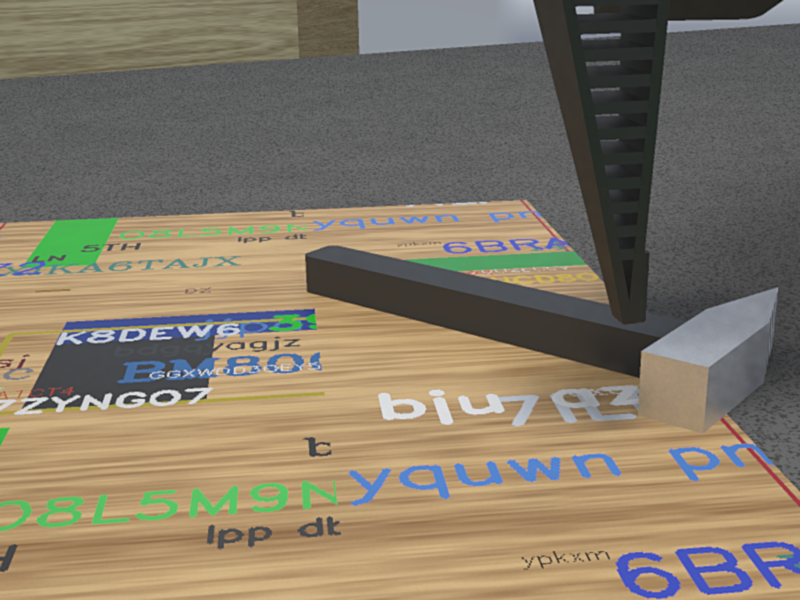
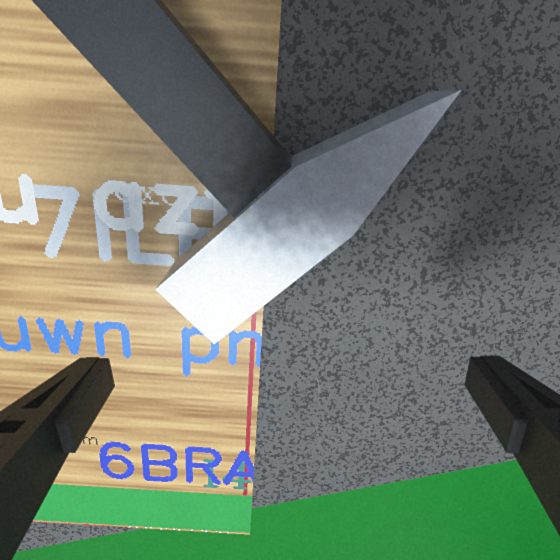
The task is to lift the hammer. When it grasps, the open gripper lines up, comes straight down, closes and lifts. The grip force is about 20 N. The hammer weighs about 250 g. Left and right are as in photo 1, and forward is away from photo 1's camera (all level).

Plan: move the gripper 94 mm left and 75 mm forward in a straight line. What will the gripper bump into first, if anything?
Nothing
